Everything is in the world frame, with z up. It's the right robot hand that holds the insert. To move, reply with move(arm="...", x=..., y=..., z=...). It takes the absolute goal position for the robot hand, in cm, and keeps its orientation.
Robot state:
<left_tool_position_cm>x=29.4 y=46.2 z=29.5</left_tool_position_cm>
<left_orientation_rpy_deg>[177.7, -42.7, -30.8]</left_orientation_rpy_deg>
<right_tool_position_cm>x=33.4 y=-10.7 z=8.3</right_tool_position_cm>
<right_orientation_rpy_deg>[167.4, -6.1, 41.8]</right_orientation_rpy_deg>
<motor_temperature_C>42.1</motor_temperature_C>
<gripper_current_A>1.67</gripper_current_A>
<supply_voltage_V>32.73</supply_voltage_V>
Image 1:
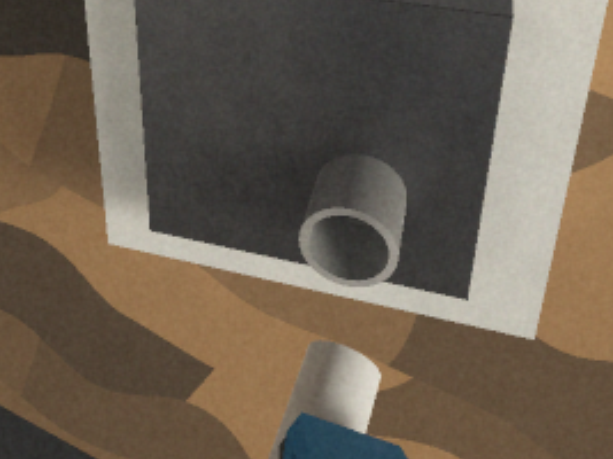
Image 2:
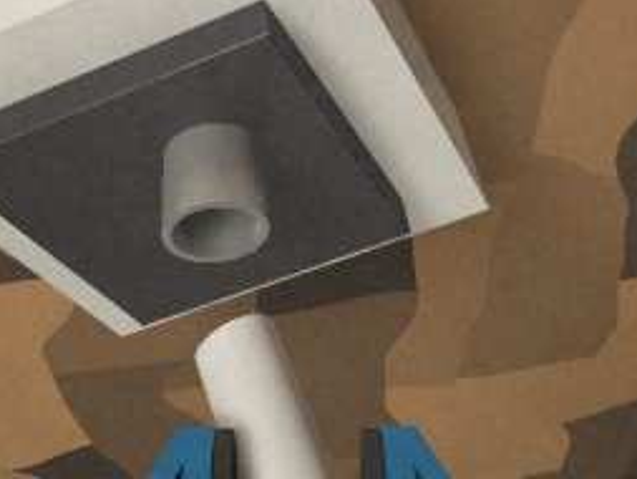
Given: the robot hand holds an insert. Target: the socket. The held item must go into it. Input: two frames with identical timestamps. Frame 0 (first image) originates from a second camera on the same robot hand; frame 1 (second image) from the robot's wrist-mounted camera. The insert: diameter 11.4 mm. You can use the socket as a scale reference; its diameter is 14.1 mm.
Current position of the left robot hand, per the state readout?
x=29.4 y=46.2 z=29.5
